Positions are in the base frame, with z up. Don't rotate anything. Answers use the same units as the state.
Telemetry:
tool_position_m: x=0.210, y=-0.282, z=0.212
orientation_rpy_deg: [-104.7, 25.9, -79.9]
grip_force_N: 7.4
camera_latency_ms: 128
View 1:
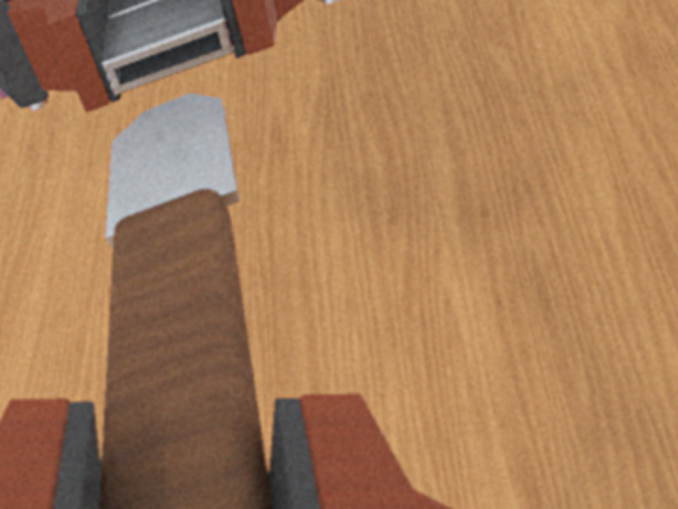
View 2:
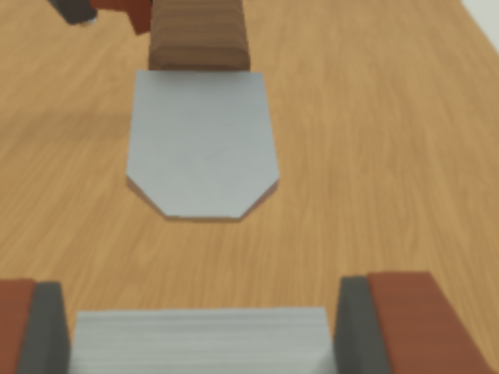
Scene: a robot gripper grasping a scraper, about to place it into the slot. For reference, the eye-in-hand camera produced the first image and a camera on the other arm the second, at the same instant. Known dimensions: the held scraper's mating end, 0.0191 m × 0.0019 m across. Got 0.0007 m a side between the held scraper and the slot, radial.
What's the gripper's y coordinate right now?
-0.282
